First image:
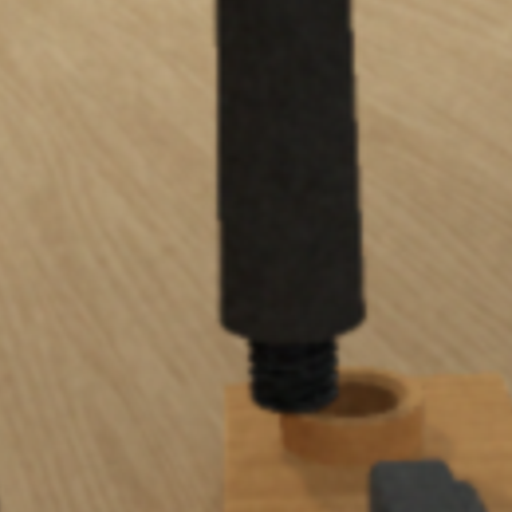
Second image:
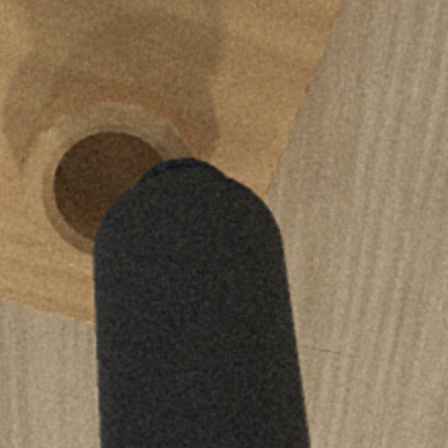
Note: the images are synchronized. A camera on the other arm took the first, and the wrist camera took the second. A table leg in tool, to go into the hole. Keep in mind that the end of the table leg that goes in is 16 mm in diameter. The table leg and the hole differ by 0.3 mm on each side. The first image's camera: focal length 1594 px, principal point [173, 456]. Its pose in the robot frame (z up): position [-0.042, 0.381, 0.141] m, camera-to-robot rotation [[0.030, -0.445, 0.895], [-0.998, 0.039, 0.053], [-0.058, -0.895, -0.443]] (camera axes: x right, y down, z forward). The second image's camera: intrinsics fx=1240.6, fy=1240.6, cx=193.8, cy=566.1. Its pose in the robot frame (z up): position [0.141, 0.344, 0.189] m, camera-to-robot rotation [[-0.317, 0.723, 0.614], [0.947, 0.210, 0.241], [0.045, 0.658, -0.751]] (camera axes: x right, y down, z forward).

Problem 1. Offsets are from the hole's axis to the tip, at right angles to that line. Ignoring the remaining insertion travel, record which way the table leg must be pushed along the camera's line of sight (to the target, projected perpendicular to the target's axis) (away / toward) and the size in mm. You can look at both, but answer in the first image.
Away, 1.3 mm

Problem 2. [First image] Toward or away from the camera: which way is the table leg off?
Toward the camera
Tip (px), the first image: [294, 397]
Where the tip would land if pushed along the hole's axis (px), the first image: [294, 398]
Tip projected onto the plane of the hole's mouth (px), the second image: [184, 209]
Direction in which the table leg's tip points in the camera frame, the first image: [0.06, 0.89, 0.44]
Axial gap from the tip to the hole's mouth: 0.1 mm
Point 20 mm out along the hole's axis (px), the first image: [351, 285]
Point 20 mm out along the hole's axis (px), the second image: [112, 263]
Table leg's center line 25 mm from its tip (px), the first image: [290, 261]
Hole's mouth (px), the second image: [112, 194]
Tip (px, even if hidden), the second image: [184, 210]
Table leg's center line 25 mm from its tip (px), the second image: [192, 299]

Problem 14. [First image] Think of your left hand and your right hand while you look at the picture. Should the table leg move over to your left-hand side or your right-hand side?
It should move over to the right-hand side.
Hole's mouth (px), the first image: [352, 393]

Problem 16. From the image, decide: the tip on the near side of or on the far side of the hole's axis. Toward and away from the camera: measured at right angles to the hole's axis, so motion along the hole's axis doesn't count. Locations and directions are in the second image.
Far side
